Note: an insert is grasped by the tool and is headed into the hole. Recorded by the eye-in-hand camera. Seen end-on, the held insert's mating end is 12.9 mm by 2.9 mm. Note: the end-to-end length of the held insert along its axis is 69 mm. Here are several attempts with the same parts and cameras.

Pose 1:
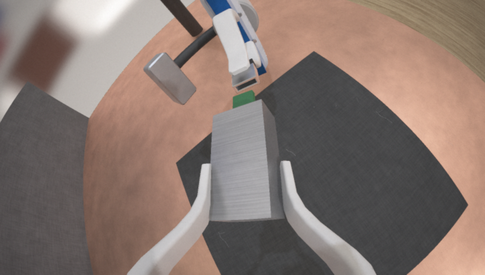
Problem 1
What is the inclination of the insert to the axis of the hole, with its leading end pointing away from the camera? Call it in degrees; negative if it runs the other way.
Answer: -11
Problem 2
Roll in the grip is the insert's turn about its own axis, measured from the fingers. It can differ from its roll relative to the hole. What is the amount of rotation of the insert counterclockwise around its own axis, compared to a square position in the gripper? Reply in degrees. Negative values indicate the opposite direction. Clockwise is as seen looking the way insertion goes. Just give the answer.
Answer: 26
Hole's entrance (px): [246, 85]
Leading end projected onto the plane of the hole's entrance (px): [242, 85]

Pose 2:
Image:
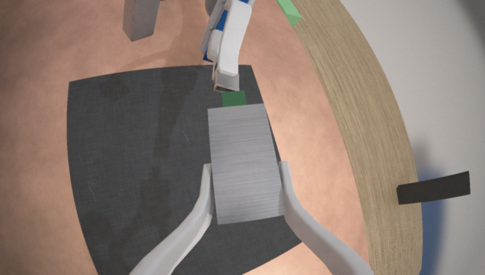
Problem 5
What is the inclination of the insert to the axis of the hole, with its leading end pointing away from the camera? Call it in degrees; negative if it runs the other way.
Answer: -3
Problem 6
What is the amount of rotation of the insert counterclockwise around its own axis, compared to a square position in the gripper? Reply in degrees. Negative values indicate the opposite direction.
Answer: -3
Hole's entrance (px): [225, 90]
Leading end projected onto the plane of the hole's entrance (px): [232, 77]

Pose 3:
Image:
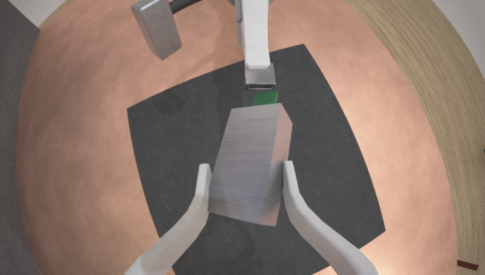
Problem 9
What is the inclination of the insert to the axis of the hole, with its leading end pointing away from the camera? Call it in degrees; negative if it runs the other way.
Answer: 2
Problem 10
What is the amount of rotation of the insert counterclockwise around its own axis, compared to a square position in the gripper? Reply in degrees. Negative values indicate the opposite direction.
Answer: 28
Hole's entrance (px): [260, 87]
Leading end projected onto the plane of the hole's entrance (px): [266, 89]

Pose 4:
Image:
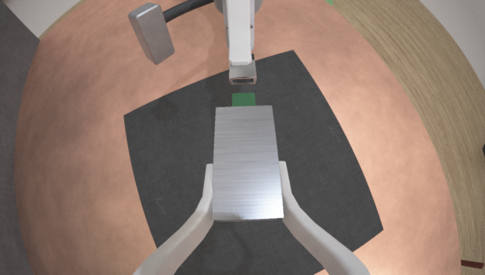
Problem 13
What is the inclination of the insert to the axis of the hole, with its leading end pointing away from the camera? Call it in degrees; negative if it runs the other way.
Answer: 0
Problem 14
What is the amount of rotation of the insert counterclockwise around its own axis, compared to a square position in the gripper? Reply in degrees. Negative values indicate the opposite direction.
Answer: 0
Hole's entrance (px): [242, 81]
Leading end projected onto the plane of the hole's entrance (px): [242, 81]

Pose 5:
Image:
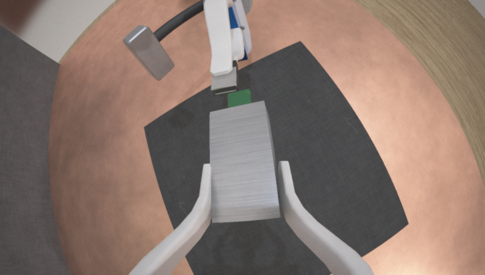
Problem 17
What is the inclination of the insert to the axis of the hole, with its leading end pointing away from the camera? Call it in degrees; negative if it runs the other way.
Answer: -1
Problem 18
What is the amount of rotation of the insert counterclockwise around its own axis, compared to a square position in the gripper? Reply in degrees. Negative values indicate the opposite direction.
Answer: 13
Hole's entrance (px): [224, 90]
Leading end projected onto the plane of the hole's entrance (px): [238, 82]
